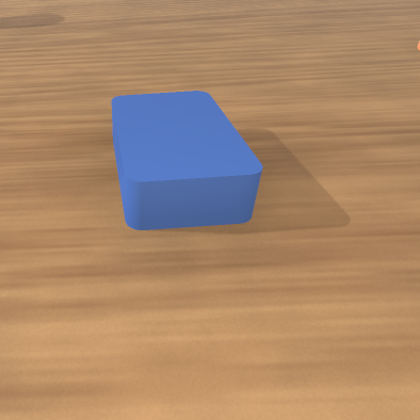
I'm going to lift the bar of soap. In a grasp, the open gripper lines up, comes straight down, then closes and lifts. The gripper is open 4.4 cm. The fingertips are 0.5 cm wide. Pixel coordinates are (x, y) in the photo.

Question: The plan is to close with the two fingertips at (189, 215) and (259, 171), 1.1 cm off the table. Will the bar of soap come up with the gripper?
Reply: No
